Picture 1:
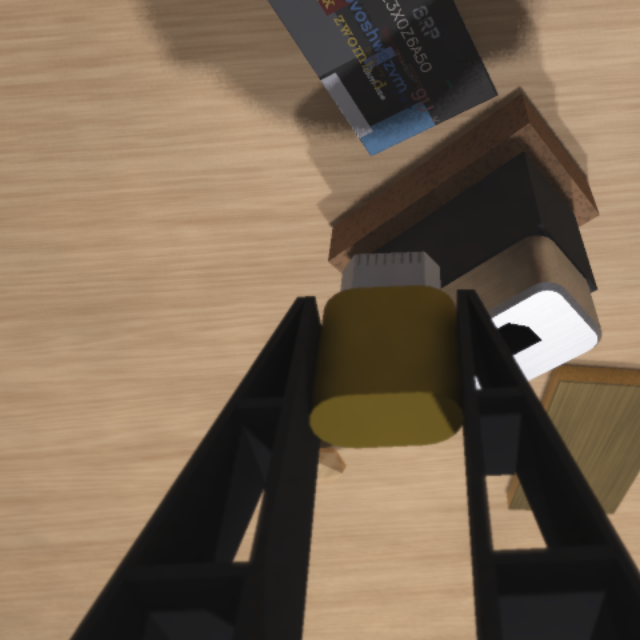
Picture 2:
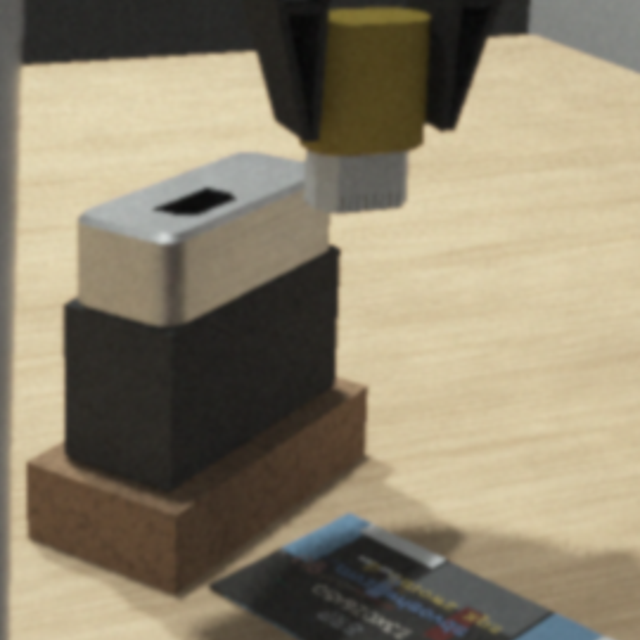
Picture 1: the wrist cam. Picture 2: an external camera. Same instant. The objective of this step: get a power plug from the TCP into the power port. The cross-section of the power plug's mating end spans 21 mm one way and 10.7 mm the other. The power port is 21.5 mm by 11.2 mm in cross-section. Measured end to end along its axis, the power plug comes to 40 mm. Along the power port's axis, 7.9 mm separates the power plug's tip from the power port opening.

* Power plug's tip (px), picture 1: [391, 271]
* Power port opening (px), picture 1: [496, 347]
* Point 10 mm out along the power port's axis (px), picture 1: [499, 376]
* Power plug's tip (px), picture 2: [359, 204]
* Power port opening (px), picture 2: [198, 202]
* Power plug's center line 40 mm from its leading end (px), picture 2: [367, 17]
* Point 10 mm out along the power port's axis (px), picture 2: [199, 160]
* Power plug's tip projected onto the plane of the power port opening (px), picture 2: [358, 240]
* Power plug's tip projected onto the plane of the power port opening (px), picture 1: [392, 248]
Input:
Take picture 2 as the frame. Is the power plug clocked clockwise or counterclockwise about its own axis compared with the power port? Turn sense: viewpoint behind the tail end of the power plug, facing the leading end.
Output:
Clockwise
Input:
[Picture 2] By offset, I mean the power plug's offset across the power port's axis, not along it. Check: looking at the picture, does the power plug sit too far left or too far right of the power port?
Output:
Too far right
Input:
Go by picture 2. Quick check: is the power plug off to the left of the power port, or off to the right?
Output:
It's off to the right.
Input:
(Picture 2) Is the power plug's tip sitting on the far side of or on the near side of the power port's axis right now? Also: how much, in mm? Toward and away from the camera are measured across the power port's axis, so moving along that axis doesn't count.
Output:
Near side, 23.1 mm
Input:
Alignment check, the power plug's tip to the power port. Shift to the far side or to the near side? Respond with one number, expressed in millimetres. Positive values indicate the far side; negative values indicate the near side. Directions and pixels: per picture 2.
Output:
23.1
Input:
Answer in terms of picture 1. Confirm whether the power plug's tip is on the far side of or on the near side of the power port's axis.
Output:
Near side
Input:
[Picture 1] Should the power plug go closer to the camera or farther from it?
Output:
Farther
